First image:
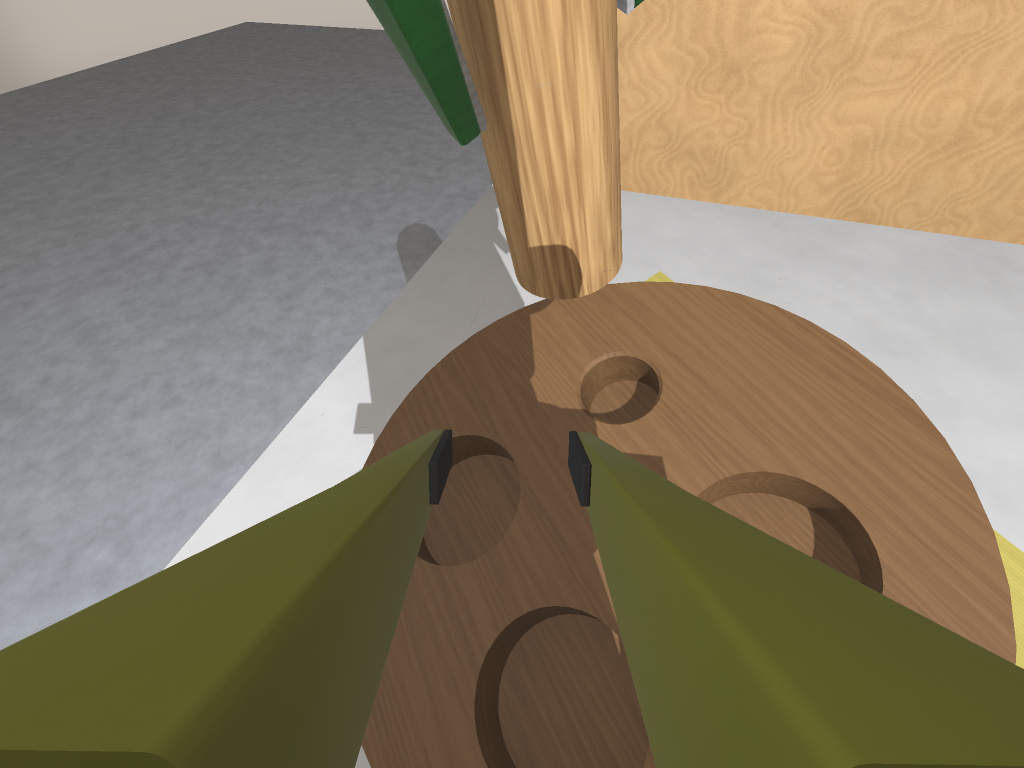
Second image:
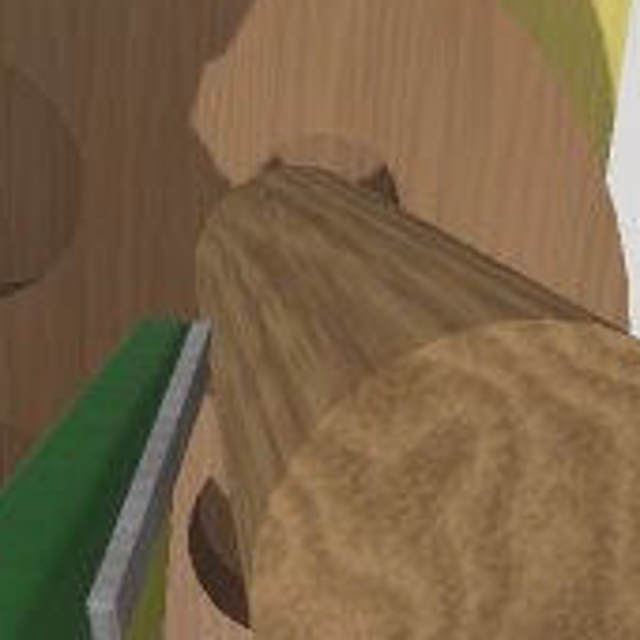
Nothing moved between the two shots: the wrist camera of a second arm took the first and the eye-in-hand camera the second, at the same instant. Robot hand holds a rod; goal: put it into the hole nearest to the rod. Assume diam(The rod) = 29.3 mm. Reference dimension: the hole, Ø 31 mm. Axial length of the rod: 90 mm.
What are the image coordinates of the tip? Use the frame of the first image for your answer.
(567, 262)
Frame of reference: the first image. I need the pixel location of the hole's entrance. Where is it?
(618, 386)
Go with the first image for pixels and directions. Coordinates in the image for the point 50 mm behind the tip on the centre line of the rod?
(539, 53)
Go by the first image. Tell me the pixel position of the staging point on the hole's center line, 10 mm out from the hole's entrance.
(614, 372)
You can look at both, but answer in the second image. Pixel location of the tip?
(299, 270)
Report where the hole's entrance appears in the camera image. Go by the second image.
(326, 207)
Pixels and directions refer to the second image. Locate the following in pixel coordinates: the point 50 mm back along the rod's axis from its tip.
(370, 371)
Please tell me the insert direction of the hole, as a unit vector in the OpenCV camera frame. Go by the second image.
[-0.05, -0.26, 0.97]
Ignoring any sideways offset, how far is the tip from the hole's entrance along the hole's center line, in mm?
71.8 mm
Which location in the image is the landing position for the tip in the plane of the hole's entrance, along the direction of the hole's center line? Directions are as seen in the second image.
(307, 209)
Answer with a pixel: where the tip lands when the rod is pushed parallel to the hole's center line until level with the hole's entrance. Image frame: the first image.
(610, 393)
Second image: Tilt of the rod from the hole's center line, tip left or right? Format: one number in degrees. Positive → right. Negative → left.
-8.8
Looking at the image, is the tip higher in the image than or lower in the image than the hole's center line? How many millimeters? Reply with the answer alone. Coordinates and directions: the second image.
Lower, 0.2 mm
